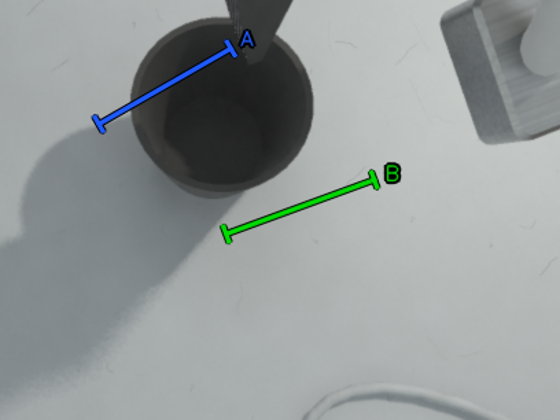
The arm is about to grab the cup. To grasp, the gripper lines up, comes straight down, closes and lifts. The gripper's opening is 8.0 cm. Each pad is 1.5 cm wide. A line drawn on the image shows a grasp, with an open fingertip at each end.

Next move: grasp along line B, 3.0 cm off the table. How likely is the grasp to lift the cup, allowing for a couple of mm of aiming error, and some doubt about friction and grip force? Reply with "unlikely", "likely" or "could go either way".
unlikely
